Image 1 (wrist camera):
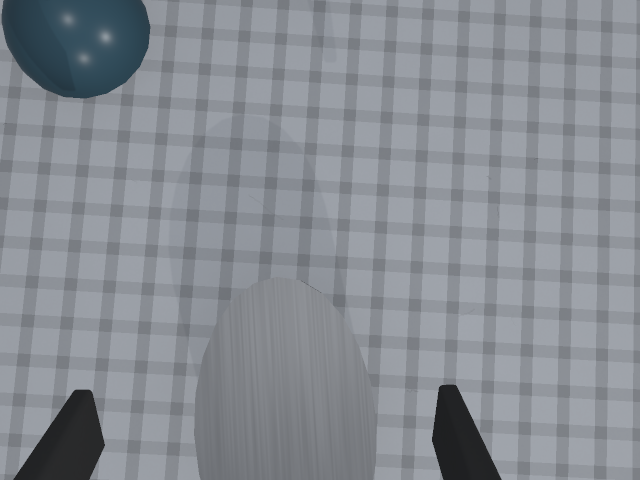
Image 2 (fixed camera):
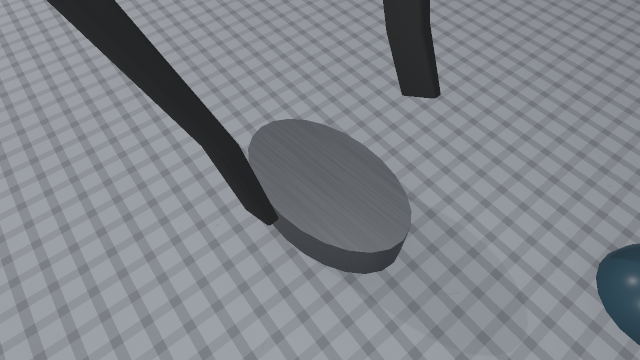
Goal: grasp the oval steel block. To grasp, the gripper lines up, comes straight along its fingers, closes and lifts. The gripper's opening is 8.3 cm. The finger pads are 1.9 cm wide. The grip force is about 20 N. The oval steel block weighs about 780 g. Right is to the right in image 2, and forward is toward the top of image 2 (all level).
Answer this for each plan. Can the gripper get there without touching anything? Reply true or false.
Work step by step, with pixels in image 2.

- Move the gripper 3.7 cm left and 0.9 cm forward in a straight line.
Path of the gripper's tip: [349, 147] to [259, 130]
Height above the table: 5.5 cm to 5.5 cm
Nothing is in the way.
Answer: true
